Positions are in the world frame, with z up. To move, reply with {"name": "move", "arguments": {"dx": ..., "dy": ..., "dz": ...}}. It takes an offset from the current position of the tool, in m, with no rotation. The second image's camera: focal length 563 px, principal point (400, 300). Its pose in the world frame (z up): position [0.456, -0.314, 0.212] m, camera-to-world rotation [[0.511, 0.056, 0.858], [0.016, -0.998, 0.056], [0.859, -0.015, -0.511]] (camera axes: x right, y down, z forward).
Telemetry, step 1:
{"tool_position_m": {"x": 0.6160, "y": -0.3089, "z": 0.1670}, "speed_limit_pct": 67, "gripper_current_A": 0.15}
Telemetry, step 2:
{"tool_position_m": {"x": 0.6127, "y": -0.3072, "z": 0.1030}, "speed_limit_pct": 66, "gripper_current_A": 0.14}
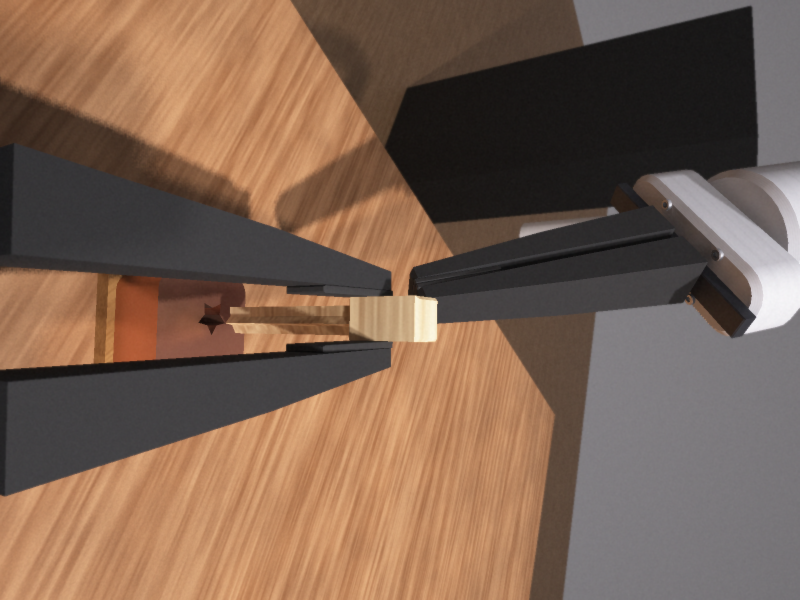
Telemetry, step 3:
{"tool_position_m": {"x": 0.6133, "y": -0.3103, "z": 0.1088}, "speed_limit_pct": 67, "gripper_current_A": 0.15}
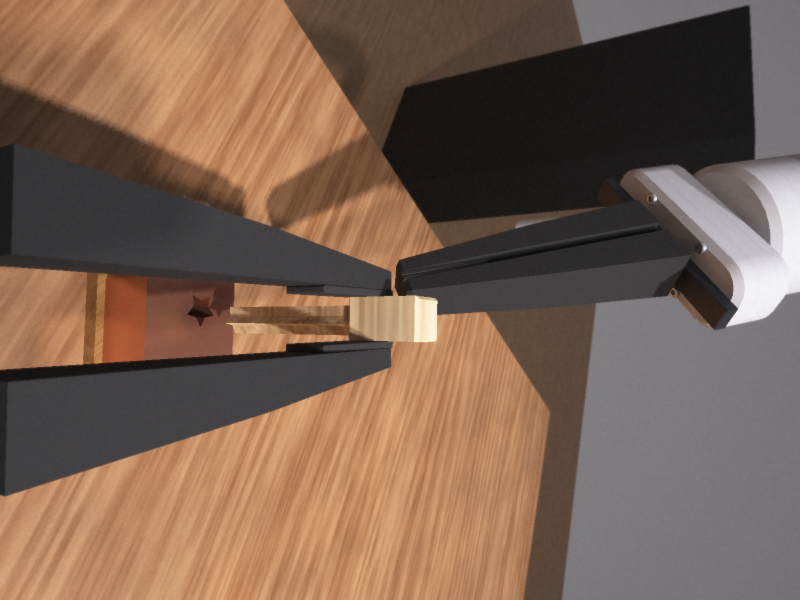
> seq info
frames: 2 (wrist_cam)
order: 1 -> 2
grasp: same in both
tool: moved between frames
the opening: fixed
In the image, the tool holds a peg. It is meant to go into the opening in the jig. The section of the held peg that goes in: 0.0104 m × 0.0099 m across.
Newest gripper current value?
0.15 A
